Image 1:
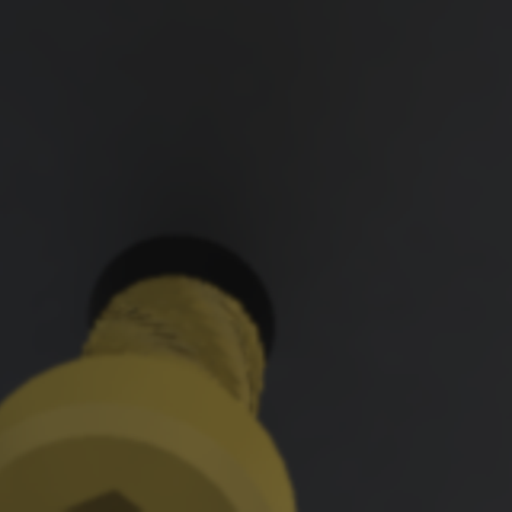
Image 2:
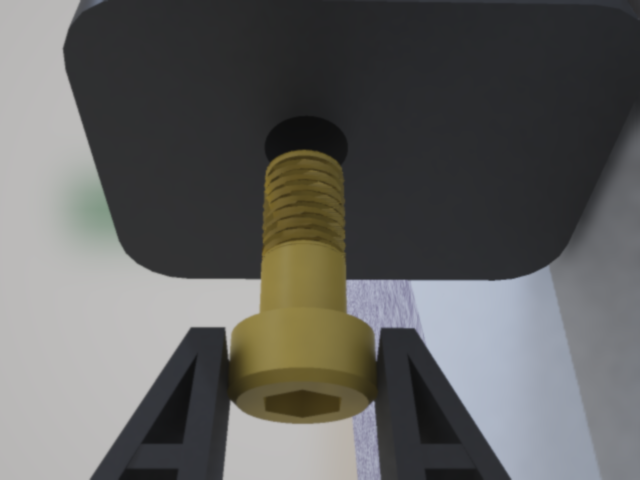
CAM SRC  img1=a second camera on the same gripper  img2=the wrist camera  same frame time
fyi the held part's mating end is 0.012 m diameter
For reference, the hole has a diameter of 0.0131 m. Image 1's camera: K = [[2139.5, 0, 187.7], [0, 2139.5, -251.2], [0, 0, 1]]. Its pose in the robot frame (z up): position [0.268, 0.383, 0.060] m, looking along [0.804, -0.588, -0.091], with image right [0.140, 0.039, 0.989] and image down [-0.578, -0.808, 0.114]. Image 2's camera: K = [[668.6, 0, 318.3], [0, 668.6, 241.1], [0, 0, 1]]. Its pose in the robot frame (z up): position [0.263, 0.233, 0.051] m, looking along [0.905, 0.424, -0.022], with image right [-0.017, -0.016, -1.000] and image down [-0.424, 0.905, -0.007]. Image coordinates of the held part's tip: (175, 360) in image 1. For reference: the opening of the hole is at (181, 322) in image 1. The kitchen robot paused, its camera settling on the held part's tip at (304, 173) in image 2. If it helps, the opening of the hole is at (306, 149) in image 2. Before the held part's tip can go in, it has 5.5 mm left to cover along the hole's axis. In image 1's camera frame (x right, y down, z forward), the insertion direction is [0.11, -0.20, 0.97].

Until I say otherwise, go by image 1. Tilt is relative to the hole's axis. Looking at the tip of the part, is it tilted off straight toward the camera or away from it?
Away

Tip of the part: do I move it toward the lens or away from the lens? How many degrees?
Toward the lens, 9°
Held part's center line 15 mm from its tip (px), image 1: (150, 442)
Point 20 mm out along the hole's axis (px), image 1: (142, 475)
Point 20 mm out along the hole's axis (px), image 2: (305, 246)
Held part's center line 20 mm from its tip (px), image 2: (303, 291)
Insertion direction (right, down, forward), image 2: [-0.01, -0.76, 0.65]
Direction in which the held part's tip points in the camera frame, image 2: [0.00, -0.85, 0.53]
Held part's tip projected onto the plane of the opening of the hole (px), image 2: (304, 149)
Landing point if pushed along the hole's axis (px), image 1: (184, 322)

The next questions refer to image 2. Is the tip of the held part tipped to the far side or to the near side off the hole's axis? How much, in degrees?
9° to the near side

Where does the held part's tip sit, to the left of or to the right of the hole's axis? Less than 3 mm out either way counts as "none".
none

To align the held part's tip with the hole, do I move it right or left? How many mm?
0 mm
